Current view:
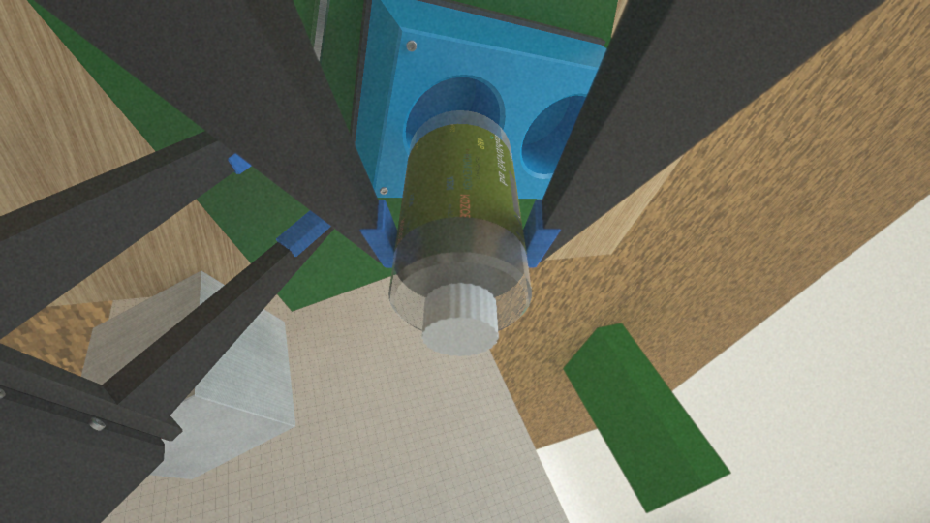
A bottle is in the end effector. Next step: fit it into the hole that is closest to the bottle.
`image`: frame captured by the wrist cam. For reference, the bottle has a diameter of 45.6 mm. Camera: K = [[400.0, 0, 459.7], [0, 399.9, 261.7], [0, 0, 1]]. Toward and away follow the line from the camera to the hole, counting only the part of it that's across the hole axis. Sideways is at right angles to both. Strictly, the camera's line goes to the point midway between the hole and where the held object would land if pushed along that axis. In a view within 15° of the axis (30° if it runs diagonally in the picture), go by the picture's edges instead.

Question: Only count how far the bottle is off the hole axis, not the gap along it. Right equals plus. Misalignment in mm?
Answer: -4.7 mm
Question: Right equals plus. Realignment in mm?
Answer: 4.7 mm
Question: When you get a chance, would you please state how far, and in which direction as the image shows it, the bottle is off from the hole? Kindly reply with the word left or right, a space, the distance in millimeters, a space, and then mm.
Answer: left 4.7 mm
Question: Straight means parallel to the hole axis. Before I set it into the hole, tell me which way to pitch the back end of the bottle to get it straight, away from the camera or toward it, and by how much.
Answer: Away from the camera by 11°
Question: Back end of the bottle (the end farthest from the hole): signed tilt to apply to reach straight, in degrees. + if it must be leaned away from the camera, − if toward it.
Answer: 11°
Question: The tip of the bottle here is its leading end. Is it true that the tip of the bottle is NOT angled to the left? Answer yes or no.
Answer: yes
